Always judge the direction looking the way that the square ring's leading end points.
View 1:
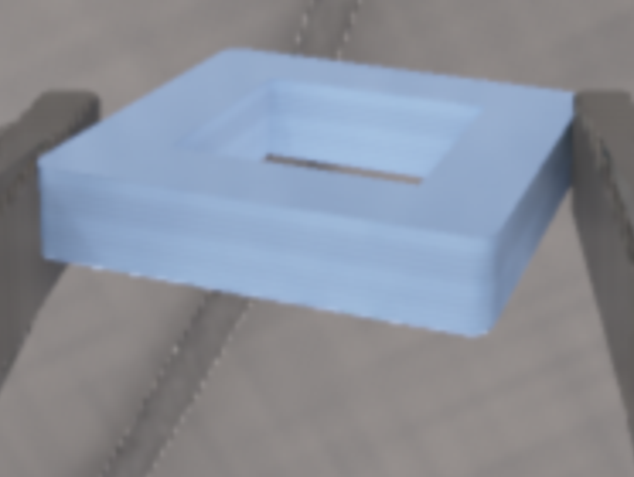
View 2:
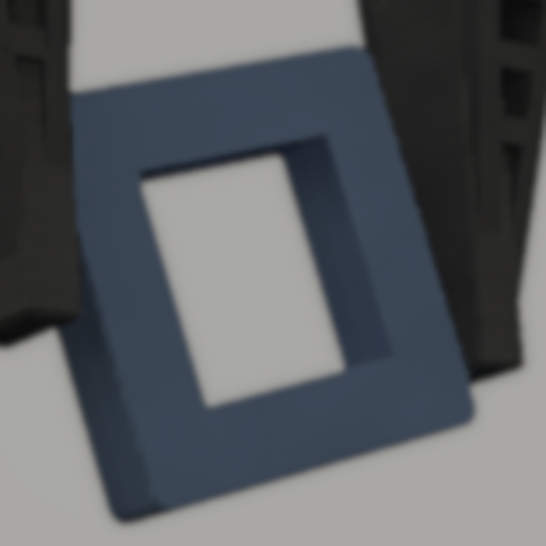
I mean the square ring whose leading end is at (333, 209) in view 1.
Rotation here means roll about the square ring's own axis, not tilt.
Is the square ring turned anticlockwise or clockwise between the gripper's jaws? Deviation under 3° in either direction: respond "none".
Clockwise
